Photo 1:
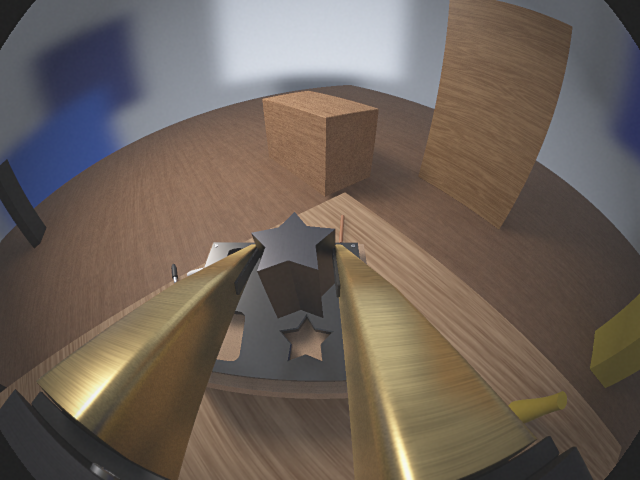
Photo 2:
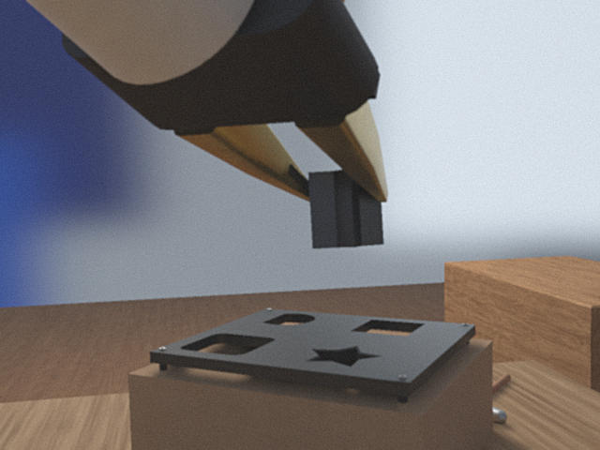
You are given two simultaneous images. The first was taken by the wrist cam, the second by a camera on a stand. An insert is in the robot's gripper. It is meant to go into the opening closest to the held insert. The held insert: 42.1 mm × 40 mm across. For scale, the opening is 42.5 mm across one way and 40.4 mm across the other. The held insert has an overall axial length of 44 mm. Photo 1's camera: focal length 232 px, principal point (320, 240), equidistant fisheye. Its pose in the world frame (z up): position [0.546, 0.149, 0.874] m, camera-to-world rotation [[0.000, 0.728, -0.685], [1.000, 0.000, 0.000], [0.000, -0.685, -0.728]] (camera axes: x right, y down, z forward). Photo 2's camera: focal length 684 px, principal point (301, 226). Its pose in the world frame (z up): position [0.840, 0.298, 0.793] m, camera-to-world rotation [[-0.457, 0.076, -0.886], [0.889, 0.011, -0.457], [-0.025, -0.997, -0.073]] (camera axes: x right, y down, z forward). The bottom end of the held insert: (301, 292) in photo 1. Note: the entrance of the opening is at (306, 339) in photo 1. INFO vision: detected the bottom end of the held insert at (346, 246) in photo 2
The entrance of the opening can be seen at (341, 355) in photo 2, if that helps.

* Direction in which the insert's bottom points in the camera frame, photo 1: [0.06, 0.72, 0.69]

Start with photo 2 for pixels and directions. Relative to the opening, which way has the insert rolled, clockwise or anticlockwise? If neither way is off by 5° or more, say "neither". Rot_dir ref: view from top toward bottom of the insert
neither
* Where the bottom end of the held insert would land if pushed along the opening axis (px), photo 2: (348, 351)

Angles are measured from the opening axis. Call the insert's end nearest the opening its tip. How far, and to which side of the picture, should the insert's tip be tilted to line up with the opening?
2° to the left

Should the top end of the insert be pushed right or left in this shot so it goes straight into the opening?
Right.

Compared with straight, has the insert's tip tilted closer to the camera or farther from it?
Closer to the camera.

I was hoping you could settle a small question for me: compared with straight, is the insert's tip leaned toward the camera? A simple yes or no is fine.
Yes
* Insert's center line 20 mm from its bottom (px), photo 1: (297, 272)
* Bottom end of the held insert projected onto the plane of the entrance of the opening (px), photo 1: (306, 329)
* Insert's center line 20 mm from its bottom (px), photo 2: (344, 212)

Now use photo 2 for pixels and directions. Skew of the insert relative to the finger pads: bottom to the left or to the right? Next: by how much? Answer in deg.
3° right

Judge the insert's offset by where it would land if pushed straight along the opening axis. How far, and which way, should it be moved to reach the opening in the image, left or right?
4.0 mm left

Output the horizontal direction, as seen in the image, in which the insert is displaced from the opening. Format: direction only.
right

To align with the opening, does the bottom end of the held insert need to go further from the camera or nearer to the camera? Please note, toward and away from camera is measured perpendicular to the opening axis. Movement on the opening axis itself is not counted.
Nearer

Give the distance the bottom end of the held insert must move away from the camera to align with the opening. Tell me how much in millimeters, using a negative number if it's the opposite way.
-8.3
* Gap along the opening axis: 62.5 mm
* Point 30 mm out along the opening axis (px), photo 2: (340, 304)

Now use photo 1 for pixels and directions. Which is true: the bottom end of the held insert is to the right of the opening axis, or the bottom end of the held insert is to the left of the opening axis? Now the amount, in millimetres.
1.8 mm right

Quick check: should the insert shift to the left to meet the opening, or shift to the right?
It should shift to the left.
